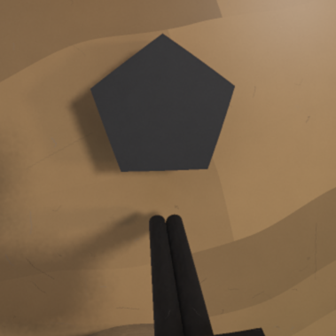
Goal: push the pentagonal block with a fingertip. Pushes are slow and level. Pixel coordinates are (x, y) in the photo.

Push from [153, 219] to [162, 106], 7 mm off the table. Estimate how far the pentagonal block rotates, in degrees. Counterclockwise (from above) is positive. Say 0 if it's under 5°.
0
